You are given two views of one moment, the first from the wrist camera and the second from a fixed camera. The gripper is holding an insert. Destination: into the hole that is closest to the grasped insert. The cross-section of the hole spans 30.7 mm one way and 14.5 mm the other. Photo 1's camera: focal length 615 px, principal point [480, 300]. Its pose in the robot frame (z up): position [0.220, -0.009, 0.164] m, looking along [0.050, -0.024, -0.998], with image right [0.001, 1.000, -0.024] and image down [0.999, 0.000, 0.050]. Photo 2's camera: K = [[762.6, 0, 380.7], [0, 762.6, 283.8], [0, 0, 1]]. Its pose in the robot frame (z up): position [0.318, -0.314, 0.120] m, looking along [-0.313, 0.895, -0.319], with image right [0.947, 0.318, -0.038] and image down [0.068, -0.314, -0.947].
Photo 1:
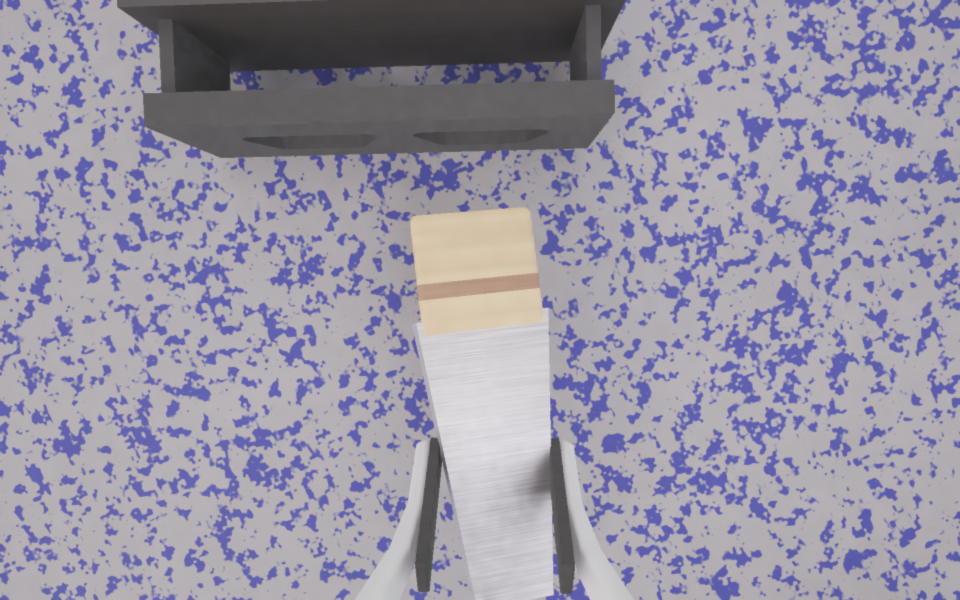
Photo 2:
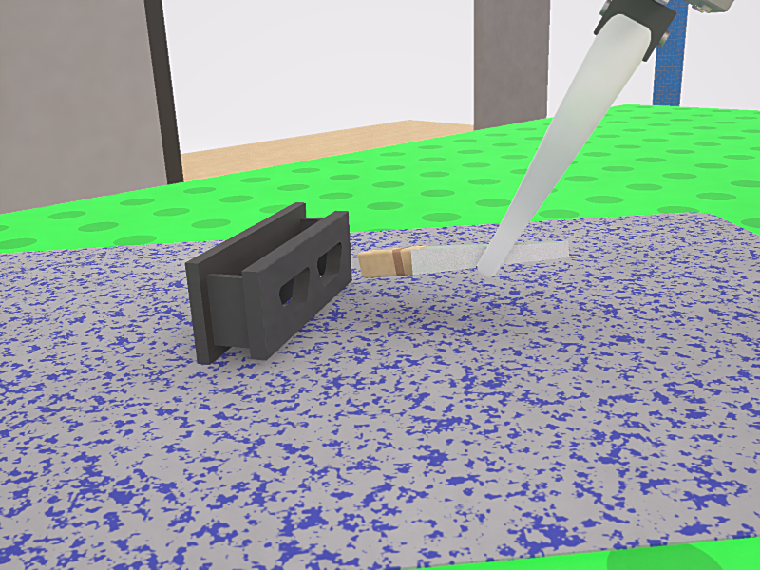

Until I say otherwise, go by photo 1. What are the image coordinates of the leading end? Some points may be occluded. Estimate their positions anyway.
[467, 216]
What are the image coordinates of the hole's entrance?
[481, 137]
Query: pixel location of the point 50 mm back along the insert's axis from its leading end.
[493, 434]
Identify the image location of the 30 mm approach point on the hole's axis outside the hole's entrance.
[484, 267]
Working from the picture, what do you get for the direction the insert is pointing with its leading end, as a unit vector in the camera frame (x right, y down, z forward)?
[-0.12, -0.99, 0.05]
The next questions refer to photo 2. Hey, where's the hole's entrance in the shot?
[330, 265]
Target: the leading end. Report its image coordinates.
[366, 264]
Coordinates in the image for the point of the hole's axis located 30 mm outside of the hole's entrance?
[394, 269]
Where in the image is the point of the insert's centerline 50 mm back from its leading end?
[480, 255]
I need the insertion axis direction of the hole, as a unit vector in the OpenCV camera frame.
[-0.95, -0.06, 0.29]
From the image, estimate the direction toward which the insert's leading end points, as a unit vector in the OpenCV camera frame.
[-0.97, 0.07, 0.23]
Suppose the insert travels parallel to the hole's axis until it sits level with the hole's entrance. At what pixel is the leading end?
[327, 261]
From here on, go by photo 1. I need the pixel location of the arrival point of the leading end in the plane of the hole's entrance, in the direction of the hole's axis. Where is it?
[465, 135]
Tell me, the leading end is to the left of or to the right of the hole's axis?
left
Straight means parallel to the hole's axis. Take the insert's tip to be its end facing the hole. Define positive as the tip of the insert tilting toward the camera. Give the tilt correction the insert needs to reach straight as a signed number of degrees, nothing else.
6
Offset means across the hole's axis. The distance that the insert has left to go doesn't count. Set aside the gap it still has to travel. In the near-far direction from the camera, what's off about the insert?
It's too near the camera.
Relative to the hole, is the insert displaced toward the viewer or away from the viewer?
Toward the viewer
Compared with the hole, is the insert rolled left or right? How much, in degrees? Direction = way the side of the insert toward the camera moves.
right, 13°
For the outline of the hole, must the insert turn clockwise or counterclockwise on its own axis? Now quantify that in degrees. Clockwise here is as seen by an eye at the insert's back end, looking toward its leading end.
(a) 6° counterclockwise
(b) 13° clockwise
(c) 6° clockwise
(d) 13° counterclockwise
d
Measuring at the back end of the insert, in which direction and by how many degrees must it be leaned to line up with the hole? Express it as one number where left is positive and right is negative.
+6°
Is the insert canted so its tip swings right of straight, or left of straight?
Left
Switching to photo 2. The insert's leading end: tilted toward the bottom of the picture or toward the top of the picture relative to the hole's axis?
down
